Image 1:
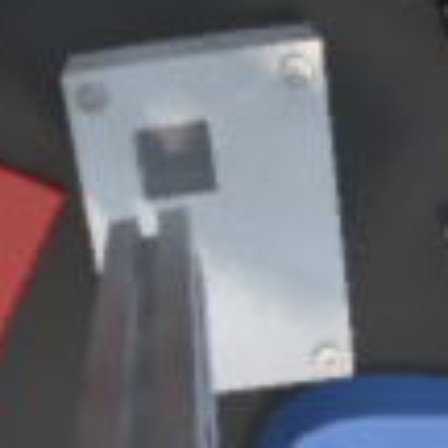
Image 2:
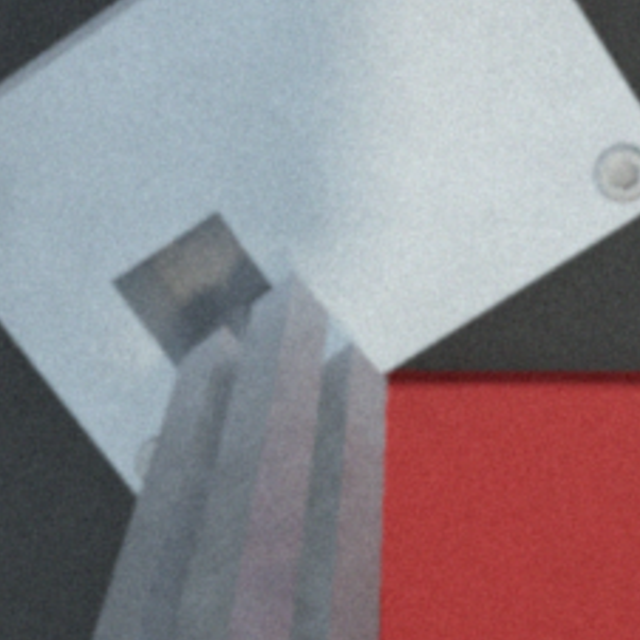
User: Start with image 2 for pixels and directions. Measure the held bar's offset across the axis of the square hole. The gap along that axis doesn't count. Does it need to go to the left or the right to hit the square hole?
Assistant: left
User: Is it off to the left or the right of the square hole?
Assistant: right
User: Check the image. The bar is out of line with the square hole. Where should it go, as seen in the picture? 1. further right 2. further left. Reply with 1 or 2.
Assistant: 2
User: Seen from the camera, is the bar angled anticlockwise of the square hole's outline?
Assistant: Yes
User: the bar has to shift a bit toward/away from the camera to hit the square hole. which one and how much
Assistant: away, 3.3 mm
